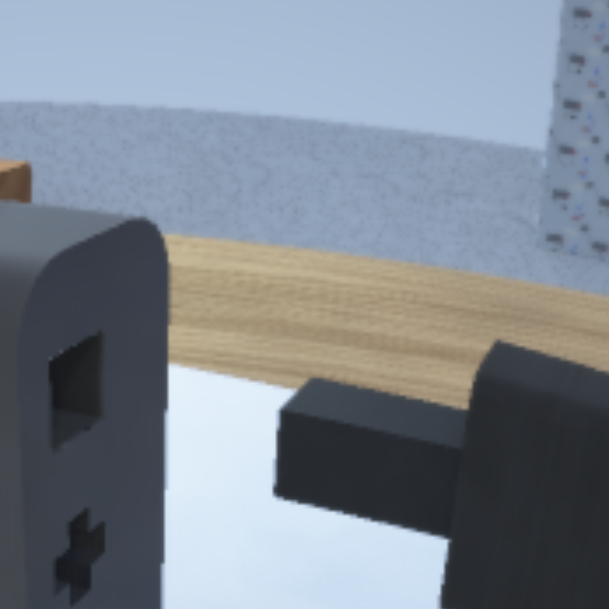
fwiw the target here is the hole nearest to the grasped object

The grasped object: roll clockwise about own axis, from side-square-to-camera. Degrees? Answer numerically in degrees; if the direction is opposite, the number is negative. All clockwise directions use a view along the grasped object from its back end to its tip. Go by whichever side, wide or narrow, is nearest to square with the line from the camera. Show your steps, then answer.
Across its tip, its midline runs from (288,475) to (294,394)
Square to the camera, that would run from (282,479) to (300,391)
So it's rolled about 26° counterclockwise
Final answer: -26

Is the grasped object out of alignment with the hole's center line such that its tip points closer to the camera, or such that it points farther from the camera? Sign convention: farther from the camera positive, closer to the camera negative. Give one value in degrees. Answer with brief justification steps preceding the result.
If it were straight, the grasped object would be seen about 71° from end-on
It's seen about 74° from end-on
Its back end leans 74 - 71 = 3° farther from the camera, so its tip points closer to the camera
Final answer: -3

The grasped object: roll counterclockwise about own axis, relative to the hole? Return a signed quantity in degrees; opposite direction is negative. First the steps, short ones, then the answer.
Across its tip, its midline runs from (288,475) to (294,394)
Matched to the hole, that would run from (288,476) to (294,394)
So it's rolled about 1° counterclockwise
Final answer: 1

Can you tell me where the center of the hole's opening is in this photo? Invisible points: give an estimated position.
(77,391)

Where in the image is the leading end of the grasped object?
(291,435)

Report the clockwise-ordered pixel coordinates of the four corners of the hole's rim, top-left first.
(50,361), (101,331), (101,418), (52,452)

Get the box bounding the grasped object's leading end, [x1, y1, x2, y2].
[273, 379, 308, 494]

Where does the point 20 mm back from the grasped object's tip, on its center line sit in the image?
(487,480)

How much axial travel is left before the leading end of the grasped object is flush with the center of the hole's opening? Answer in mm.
23.1 mm

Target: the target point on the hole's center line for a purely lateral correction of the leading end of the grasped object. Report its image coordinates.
(282,436)

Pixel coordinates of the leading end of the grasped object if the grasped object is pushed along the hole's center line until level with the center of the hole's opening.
(89,390)

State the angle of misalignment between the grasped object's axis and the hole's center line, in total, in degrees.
3
